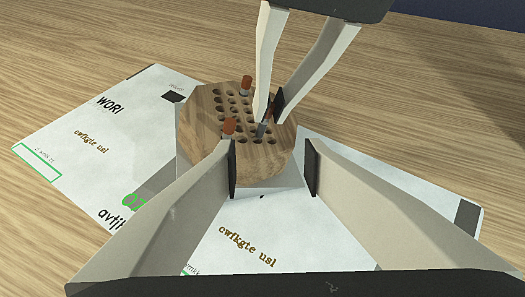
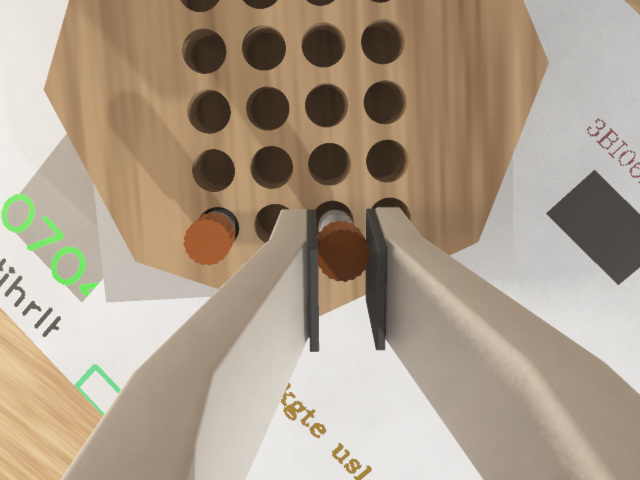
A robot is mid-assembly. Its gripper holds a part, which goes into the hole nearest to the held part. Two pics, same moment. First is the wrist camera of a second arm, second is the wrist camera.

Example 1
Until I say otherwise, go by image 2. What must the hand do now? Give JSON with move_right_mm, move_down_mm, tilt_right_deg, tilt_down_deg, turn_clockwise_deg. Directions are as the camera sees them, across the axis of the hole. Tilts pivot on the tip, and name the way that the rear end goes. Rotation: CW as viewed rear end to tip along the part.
{"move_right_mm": -0.6, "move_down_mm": -0.5, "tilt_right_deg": 0, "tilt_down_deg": 0, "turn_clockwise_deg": 0}
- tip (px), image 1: (258, 136)
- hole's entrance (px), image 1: (256, 139)
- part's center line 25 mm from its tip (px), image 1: (264, 119)
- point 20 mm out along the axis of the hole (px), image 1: (261, 126)
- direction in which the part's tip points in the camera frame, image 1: [-0.25, 0.69, 0.68]
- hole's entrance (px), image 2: (332, 221)
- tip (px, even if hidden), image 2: (335, 226)
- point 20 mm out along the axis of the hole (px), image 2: (335, 232)
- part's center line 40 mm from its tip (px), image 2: (342, 252)
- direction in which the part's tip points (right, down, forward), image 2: [-0.02, -0.17, 0.98]
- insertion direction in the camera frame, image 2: [-0.02, -0.17, 0.99]
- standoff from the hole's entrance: 5.5 mm
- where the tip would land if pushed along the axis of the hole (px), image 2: (334, 223)
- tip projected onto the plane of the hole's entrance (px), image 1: (257, 140)
